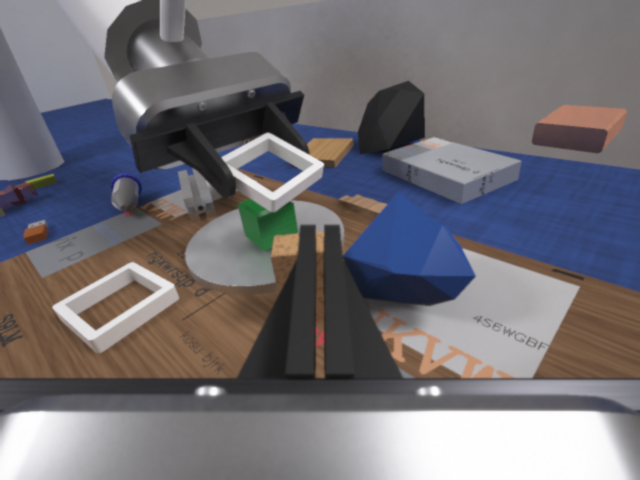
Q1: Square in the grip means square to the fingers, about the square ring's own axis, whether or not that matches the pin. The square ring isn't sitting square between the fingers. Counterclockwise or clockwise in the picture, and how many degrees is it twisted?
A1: Counterclockwise, 11°
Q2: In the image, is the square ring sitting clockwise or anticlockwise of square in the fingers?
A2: anticlockwise
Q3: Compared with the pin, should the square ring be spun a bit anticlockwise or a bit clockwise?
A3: clockwise
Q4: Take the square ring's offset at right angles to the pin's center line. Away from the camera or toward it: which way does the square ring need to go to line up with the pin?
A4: toward
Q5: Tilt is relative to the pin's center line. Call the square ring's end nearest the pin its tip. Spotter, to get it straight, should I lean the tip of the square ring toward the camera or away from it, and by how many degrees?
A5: Toward the camera, 18°
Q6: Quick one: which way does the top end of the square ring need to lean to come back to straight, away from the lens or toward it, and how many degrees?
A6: Away from the lens, 18°
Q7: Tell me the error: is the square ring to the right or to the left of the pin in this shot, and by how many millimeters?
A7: To the right, 6 millimeters
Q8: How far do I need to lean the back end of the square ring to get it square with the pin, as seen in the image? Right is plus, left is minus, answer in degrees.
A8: -9°
